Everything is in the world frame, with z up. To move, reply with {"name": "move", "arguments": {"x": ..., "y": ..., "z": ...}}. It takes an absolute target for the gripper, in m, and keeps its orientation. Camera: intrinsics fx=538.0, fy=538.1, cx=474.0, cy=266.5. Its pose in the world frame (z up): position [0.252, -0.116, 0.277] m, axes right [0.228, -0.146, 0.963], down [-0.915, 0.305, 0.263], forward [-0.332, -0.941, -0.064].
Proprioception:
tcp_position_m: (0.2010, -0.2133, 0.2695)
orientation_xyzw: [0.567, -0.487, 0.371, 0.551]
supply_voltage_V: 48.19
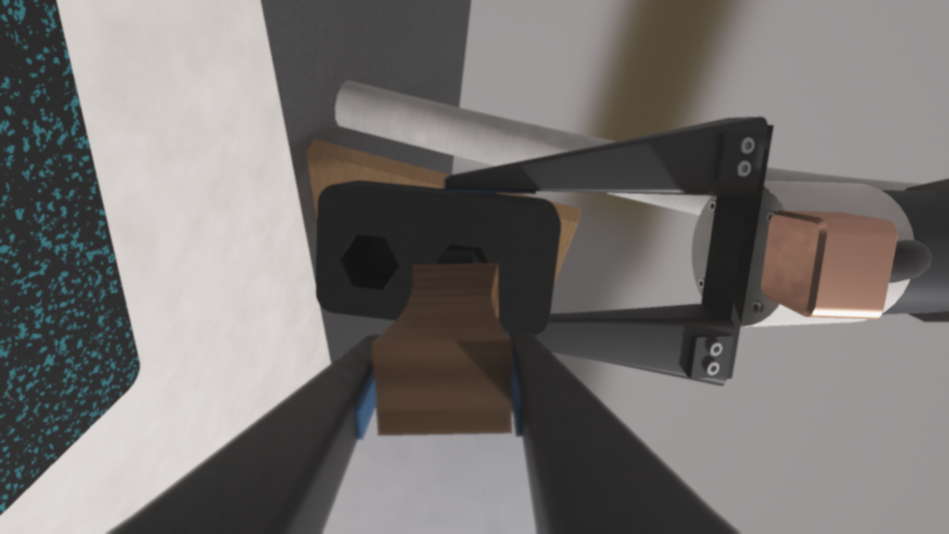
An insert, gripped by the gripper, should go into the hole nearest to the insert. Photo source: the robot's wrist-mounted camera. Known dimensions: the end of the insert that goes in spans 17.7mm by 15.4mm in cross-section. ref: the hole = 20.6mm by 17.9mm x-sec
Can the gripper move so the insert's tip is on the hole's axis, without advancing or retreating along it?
{"name": "move", "arguments": {"x": 0.1988, "y": -0.2131, "z": 0.2698}}
